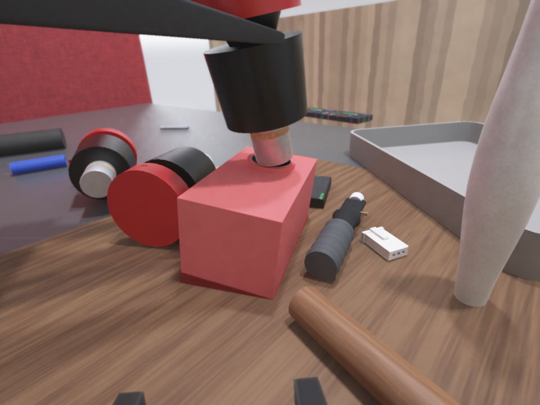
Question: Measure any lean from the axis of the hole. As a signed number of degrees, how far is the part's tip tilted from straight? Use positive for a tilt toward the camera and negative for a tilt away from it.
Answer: -6°

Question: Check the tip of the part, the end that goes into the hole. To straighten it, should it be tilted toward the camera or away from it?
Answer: Toward the camera

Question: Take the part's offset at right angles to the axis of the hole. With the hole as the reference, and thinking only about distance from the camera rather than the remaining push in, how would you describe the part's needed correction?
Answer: Further from the camera

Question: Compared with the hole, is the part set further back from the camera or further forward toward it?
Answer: Further forward

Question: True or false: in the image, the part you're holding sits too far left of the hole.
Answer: False

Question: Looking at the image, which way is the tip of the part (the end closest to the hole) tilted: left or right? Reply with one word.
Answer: right
